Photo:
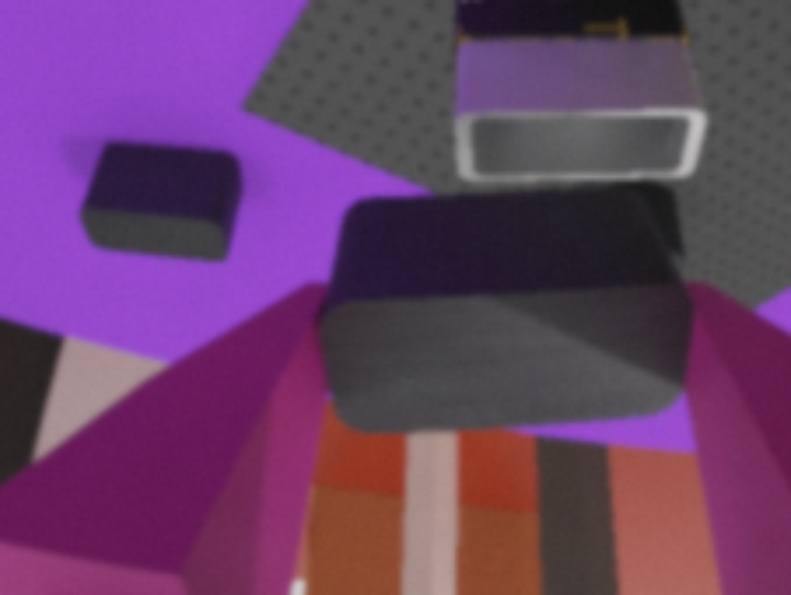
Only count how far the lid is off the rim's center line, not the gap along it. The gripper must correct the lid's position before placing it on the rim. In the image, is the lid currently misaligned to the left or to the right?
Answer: To the left

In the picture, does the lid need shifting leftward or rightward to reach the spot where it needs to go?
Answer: It needs shifting rightward.

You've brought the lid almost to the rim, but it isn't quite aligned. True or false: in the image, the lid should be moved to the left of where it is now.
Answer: False

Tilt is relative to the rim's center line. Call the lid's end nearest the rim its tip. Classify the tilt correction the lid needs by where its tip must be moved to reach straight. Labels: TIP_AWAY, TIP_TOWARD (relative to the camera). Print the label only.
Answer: TIP_TOWARD

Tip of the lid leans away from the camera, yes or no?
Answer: Yes

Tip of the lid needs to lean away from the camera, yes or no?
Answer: No

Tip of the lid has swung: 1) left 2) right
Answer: 1

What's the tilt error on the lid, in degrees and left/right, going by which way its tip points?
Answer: 5° left
